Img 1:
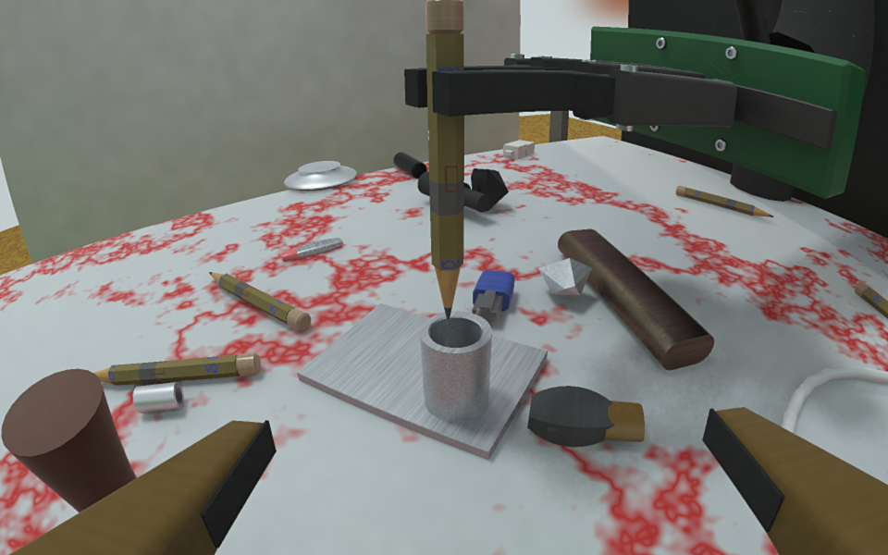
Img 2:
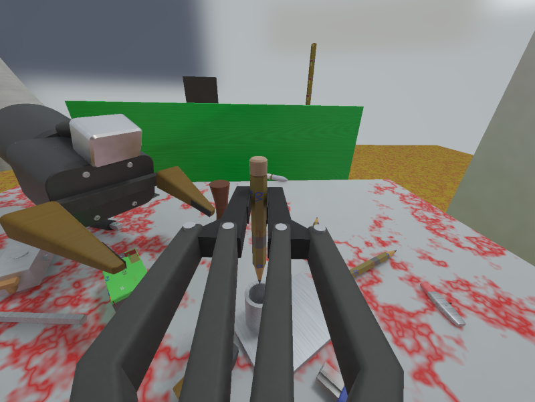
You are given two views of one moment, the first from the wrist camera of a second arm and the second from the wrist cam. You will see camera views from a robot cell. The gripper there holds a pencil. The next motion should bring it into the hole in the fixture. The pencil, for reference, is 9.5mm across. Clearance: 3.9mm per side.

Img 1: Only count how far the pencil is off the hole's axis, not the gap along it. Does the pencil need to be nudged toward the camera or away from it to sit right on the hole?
Away from it
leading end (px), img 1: (448, 318)
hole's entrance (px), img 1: (455, 330)
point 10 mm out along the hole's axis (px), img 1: (455, 305)
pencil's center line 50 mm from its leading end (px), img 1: (446, 163)
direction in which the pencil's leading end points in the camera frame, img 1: [0.01, 0.87, 0.49]
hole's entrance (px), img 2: (260, 292)
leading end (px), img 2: (259, 283)
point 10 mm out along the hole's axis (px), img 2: (260, 283)
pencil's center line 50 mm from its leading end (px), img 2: (259, 227)
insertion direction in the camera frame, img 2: [-0.02, 0.89, 0.46]
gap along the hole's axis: 6.4 mm
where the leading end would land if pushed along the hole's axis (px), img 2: (259, 289)
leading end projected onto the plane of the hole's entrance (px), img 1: (448, 334)
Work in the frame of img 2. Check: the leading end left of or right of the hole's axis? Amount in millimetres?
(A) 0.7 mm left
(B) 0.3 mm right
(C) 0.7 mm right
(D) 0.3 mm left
A
